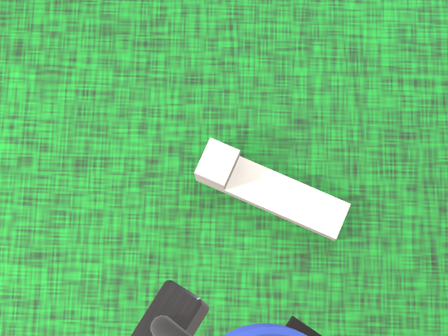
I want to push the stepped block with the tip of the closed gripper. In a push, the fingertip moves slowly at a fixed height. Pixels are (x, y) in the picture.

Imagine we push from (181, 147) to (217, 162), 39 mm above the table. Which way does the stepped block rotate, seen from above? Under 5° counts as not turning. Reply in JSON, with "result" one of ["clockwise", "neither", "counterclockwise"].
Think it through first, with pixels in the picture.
In the picture, it goes mostly right.
The center of mass is at (258, 184). Projected to the push's height, it's at (259, 180).
The push's line passes through the center of mass.
Pushing right, through the center of mass, slides it with almost no turn.
Answer: {"result": "neither"}
